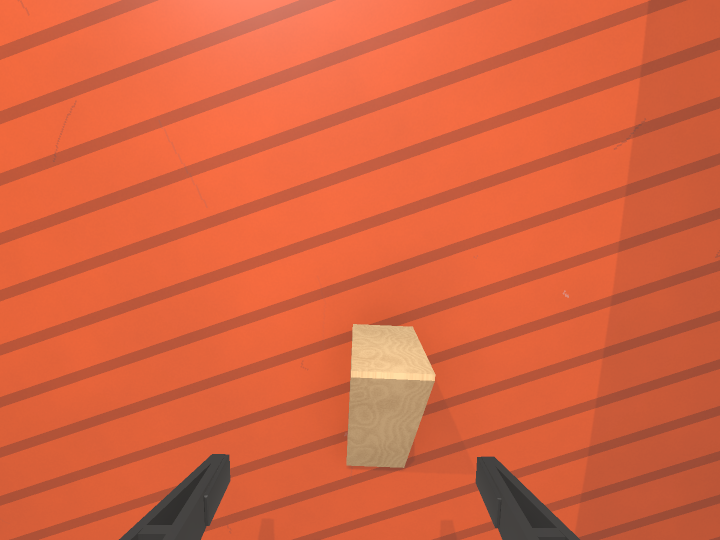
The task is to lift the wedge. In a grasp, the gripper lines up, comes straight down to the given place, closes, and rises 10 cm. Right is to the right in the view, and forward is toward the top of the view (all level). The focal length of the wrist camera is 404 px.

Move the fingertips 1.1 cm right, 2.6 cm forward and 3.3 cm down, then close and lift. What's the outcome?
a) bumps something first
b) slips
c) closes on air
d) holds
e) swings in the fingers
d
